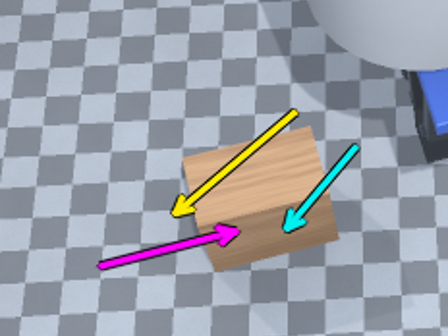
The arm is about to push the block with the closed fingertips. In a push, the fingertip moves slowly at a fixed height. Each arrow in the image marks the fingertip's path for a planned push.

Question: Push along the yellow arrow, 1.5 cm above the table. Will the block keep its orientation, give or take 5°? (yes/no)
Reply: no
